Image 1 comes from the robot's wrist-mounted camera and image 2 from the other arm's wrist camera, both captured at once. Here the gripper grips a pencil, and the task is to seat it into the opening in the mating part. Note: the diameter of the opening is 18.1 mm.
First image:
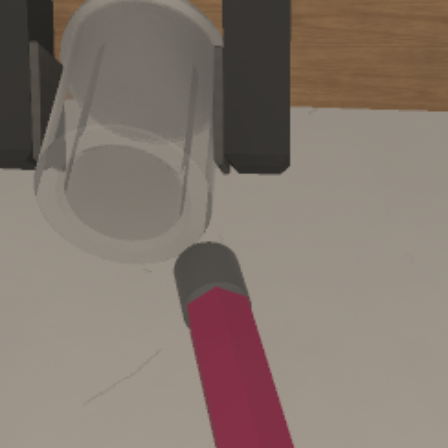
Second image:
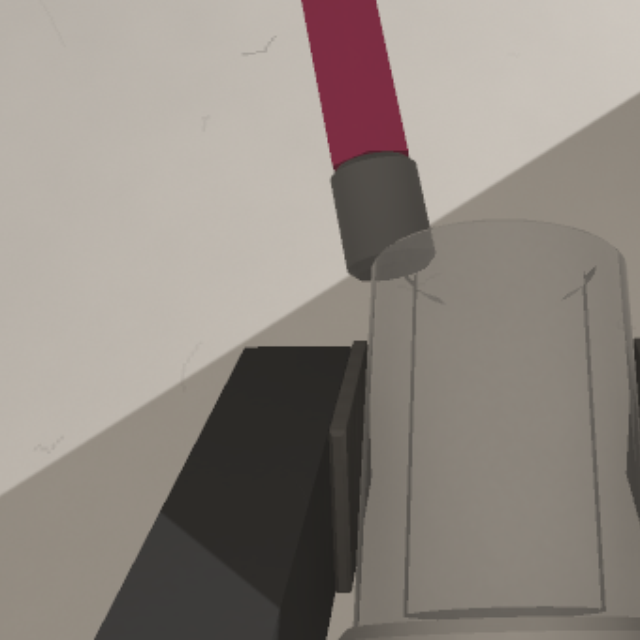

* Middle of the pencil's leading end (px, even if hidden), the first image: [205, 266]
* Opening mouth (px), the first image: [124, 200]
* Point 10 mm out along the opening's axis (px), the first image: [116, 245]
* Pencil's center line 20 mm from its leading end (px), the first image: [225, 342]
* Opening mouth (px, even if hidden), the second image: [499, 271]
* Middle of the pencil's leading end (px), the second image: [393, 270]
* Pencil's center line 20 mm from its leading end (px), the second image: [361, 114]
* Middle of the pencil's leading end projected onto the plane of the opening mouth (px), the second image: [392, 303]
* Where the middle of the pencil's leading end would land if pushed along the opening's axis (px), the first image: [207, 249]
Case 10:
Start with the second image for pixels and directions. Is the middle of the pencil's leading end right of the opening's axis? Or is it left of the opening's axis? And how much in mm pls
12 mm left
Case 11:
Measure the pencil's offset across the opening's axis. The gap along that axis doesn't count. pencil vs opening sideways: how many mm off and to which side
12 mm, left
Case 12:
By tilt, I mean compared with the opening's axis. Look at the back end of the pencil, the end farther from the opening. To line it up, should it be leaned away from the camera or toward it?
Away
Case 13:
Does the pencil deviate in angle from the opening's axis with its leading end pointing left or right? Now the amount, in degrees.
13° right
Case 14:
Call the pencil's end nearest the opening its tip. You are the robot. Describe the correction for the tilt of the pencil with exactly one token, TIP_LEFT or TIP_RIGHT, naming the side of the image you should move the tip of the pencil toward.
TIP_LEFT
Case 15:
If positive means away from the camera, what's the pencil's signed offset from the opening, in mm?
+10 mm
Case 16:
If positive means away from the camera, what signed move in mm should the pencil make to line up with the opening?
-10 mm
